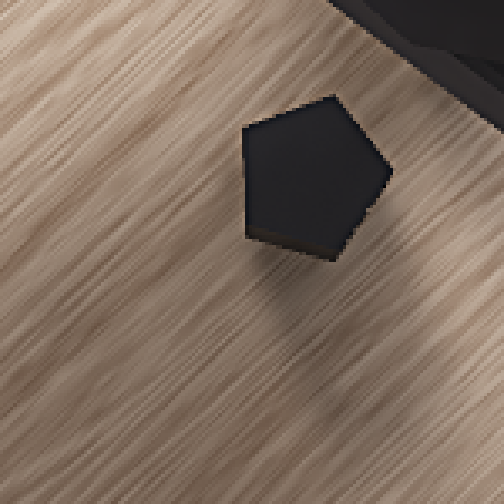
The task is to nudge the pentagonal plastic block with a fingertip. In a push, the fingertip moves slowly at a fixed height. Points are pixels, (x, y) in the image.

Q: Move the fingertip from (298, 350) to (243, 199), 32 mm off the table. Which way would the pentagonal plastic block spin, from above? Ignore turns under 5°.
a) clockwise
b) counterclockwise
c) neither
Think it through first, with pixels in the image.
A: In the image, it goes mostly up.
The center of mass is at (309, 181). Projected to the push's height, it's at (310, 175).
The push's line passes left of the center of mass.
Pushing up, left of the center of mass, turns it clockwise.
Answer: a
